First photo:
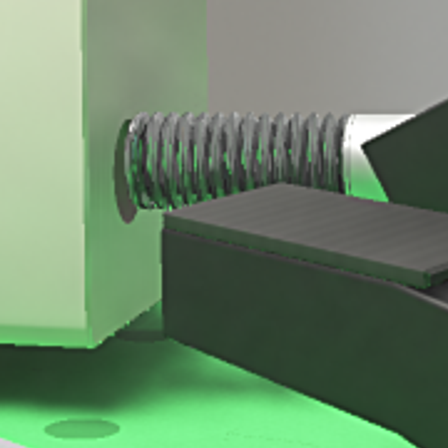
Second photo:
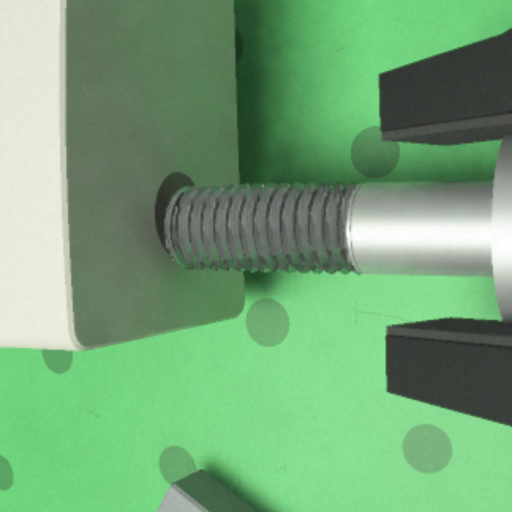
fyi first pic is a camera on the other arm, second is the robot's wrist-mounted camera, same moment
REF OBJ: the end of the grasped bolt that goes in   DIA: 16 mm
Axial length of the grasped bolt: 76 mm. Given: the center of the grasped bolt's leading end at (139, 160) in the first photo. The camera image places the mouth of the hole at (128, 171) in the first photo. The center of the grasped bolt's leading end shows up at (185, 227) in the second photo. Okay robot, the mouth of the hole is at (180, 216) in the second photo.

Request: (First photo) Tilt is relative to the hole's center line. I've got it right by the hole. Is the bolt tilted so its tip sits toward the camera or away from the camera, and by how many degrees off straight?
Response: Tip away from the camera, 3°

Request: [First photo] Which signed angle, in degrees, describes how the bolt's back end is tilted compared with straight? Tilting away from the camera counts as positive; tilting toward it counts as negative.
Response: -3°

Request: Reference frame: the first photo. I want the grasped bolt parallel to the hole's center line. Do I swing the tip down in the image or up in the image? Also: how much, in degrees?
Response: 0°

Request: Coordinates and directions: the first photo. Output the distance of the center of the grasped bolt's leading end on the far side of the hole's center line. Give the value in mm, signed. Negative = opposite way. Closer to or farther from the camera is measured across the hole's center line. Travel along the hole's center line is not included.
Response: -2.5

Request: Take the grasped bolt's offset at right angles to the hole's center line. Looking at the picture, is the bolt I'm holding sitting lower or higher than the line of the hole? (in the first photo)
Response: higher

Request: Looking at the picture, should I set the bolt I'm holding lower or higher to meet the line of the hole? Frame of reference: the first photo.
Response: lower
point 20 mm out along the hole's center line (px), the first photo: (248, 172)
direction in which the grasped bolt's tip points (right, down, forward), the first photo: [-0.94, 0.05, 0.34]
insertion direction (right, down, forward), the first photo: [-0.95, 0.04, 0.30]
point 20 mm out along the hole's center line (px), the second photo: (274, 210)
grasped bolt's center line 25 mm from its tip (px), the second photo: (308, 227)
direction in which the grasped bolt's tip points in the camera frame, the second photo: [-0.94, -0.01, 0.35]
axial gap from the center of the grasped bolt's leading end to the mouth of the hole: 2.5 mm
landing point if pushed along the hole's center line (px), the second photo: (174, 228)
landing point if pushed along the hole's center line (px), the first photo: (124, 160)

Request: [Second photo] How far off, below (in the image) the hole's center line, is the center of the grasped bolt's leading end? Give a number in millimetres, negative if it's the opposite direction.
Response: 2.2

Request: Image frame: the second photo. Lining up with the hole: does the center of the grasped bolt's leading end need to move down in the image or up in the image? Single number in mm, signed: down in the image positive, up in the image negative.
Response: -2.2

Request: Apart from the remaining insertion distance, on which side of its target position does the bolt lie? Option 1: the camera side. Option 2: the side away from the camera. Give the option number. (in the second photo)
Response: 1

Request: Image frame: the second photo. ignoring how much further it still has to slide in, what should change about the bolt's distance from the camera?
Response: make it farther
